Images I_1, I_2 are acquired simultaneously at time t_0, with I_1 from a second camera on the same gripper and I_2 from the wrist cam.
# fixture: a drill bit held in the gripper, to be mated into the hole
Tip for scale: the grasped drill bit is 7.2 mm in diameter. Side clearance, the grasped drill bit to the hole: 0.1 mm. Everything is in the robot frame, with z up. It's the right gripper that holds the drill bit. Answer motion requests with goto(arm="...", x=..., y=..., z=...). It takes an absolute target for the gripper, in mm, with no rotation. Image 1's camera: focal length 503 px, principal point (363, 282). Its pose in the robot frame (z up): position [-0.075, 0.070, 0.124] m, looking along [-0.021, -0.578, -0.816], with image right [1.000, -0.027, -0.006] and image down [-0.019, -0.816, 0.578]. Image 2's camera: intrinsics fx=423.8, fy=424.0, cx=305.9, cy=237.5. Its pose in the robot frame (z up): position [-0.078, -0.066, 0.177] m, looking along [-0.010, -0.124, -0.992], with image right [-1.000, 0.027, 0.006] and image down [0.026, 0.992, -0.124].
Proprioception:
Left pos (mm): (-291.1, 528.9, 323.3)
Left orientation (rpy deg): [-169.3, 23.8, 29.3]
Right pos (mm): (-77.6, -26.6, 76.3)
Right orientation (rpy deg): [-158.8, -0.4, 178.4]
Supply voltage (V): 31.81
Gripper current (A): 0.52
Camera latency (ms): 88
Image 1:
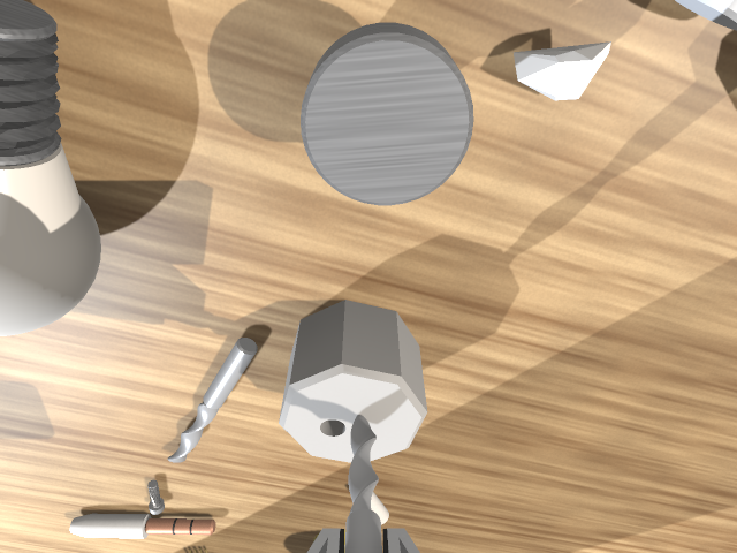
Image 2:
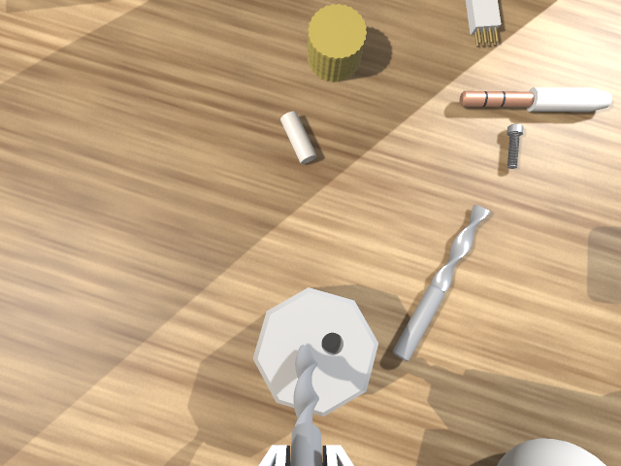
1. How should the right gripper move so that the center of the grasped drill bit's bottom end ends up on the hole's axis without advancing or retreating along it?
goto(arm="right", x=-86.6, y=-29.4, z=76.3)
